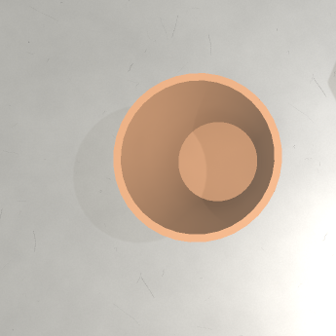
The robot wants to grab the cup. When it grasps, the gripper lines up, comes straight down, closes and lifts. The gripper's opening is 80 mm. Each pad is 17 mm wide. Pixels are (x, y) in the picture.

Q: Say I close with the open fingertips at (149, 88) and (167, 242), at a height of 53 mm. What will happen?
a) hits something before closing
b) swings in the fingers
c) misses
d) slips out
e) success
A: e
